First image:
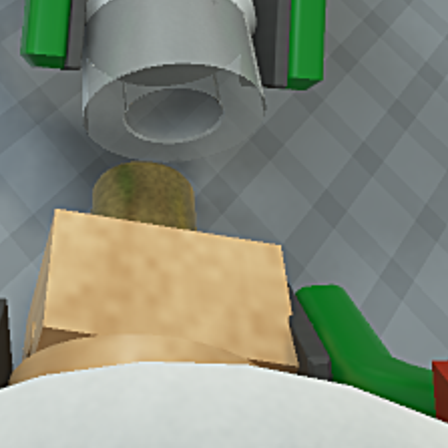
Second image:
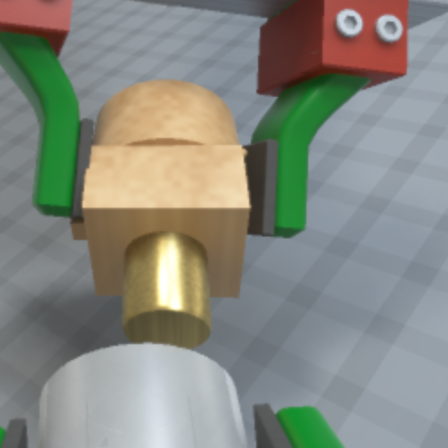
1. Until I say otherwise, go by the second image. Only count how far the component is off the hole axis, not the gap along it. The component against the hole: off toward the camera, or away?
away
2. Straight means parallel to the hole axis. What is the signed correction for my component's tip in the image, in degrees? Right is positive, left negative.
6°
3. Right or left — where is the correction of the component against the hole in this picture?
Left
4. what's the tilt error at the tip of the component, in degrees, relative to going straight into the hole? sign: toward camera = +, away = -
-8°
